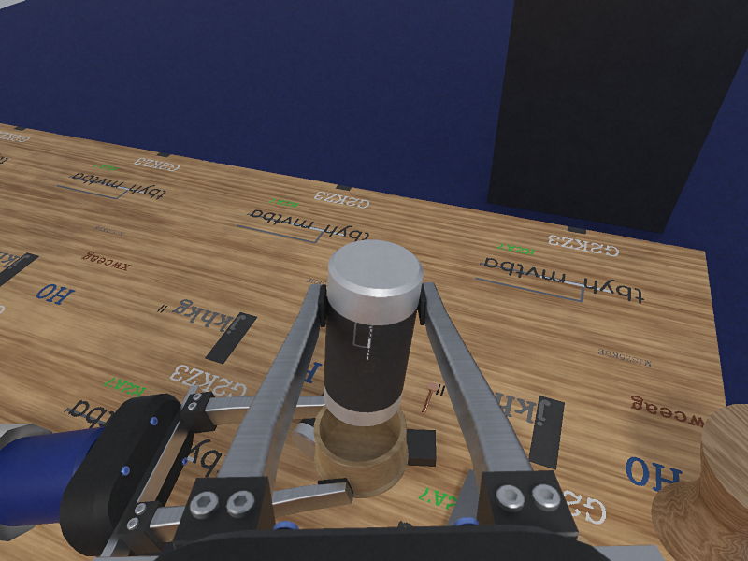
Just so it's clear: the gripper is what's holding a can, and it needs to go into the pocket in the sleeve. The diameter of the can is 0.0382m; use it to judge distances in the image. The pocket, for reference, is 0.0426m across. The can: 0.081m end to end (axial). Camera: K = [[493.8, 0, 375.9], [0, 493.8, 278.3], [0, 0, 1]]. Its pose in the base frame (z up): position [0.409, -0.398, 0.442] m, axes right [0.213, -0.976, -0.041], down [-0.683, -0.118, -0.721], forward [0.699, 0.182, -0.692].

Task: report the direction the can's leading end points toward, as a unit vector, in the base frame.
[-0.15, 0.10, -0.98]

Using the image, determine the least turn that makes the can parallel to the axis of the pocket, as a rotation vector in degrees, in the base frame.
[-5, -1, 1]

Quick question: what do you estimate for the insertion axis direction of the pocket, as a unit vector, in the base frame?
[-0.14, 0.00, -0.99]

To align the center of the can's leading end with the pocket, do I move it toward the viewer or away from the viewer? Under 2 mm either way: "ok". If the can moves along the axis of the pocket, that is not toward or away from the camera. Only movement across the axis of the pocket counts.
ok

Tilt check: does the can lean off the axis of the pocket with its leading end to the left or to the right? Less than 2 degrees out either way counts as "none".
left
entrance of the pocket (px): [360, 425]
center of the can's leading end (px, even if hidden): [362, 396]
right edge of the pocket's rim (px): [400, 423]
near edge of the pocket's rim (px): [361, 461]
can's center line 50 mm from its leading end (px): [370, 320]
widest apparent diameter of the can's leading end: 69 px
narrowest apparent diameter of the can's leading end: 54 px
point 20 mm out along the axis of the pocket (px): [359, 399]
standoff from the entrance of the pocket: 23 mm
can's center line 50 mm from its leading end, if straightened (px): [359, 319]
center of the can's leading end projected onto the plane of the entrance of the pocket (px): [363, 425]
